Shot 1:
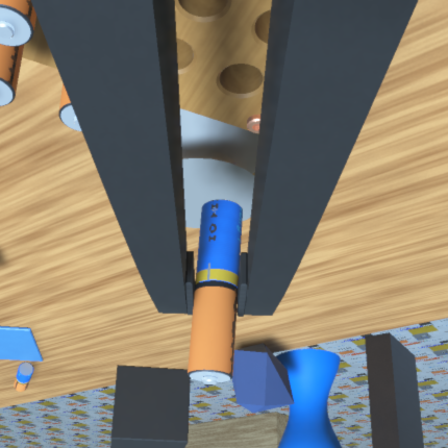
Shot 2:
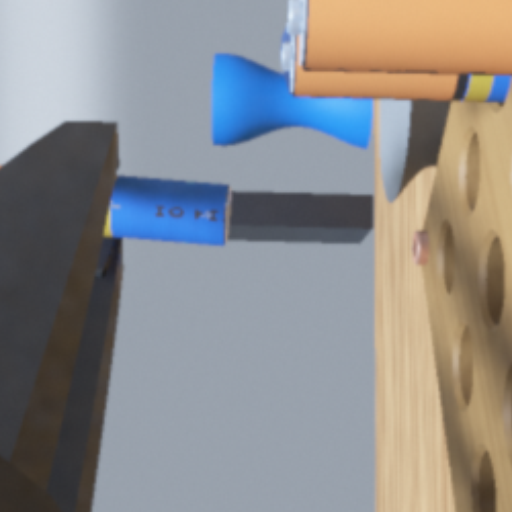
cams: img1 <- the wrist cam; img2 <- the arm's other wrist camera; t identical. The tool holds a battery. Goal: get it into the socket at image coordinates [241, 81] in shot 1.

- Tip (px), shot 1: (222, 208)
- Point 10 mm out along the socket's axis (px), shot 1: (240, 111)
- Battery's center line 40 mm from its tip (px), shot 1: (211, 360)
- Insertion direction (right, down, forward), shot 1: [0.01, -0.92, 0.40]
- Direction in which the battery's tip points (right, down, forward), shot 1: [0.06, -0.93, 0.36]
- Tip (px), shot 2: (228, 215)
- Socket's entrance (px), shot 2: (445, 259)
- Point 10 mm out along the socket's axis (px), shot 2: (384, 258)
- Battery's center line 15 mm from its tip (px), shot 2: (140, 208)
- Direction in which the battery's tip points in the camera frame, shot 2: [1.00, 0.08, -0.04]
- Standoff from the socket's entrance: 35.8 mm
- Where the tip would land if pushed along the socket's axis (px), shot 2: (441, 221)
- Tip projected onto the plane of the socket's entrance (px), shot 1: (224, 96)
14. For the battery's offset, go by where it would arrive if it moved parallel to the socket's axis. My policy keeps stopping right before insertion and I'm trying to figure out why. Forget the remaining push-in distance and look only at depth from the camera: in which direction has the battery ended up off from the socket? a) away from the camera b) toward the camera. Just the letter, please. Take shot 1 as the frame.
a
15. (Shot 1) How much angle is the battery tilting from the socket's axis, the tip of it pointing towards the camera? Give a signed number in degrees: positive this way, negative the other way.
2
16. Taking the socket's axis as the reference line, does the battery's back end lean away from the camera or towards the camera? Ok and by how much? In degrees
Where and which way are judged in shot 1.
Away, 2 deg
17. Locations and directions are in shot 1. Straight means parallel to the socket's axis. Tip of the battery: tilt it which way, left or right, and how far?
3° to the left
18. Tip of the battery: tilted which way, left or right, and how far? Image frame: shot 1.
3° to the right
